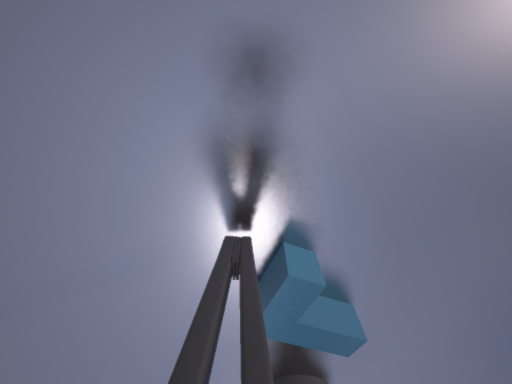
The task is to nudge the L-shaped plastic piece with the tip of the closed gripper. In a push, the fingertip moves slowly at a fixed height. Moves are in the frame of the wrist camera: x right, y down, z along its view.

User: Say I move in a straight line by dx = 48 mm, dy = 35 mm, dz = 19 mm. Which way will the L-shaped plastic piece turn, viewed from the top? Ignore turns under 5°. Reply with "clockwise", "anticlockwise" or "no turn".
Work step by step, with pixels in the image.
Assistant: The push goes from (238, 244) to (301, 283).
In the image, it goes mostly right.
The center of mass is at (300, 307).
The push's line passes above the center of mass.
Pushing right, above the center of mass, turns it clockwise.
Answer: clockwise
